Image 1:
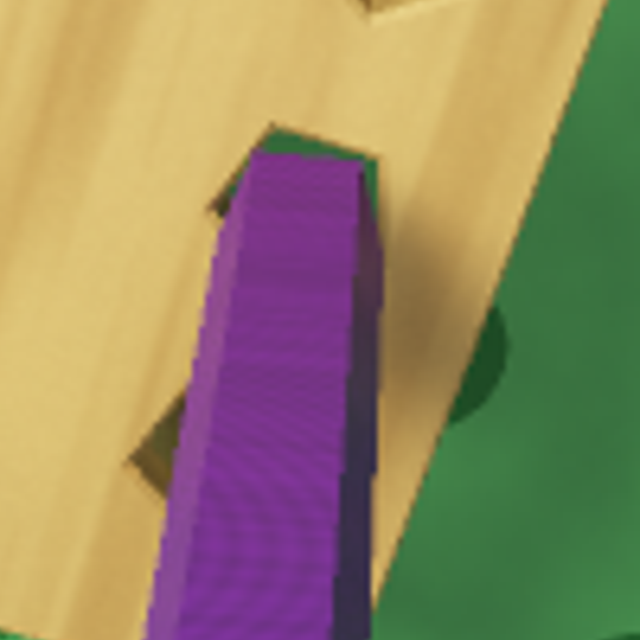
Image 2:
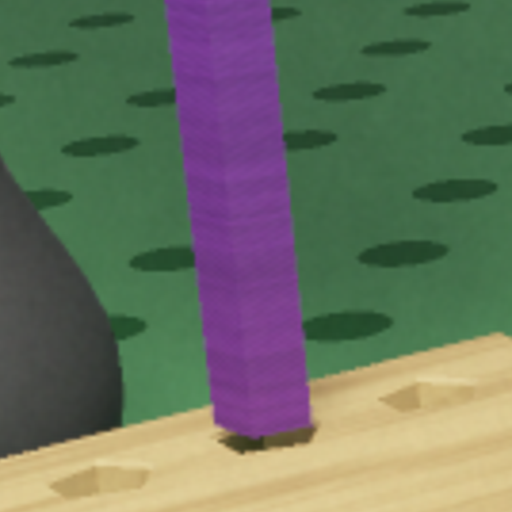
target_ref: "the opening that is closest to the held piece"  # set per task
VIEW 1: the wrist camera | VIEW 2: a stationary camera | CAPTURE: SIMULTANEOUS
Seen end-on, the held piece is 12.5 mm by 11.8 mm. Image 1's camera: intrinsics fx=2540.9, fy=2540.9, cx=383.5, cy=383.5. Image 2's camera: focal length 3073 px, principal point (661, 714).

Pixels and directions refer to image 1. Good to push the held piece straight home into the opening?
Not yet. Twist the held piece 13.0° clockwise, as seen from its tail end. Then slide it straight in.
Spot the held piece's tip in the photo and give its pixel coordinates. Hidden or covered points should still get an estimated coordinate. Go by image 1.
(302, 222)
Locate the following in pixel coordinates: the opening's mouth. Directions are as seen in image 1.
(304, 213)
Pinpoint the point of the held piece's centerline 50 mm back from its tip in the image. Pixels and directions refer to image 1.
(261, 586)
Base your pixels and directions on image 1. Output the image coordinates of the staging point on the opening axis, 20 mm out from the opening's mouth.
(297, 332)
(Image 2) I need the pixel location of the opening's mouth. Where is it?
(268, 433)
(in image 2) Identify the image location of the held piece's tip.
(267, 419)
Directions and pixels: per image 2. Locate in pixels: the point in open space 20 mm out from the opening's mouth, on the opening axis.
(248, 277)
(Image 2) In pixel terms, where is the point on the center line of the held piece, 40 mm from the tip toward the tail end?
(232, 98)
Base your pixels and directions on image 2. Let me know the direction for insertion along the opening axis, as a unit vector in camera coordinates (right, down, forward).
[0.07, 0.91, 0.41]
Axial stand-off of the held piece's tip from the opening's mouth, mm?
1.9 mm
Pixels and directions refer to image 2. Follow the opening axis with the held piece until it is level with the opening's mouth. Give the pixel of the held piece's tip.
(268, 434)
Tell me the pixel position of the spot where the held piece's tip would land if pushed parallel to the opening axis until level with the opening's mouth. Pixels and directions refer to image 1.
(302, 212)
